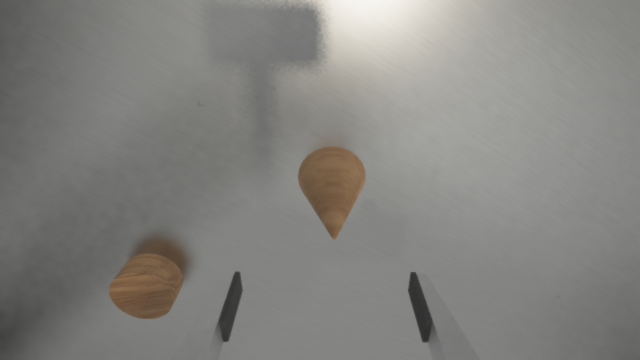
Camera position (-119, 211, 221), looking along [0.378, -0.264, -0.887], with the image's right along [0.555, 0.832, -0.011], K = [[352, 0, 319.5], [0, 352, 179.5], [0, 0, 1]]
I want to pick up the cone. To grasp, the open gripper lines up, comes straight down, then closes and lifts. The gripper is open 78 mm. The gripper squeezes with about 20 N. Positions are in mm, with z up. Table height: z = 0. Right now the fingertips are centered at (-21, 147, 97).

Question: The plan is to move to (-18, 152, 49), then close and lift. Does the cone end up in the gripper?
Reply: Yes

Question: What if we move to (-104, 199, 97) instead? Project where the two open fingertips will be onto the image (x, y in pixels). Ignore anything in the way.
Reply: (204, 61) and (435, 59)

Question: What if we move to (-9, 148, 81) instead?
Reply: (265, 270) and (415, 271)
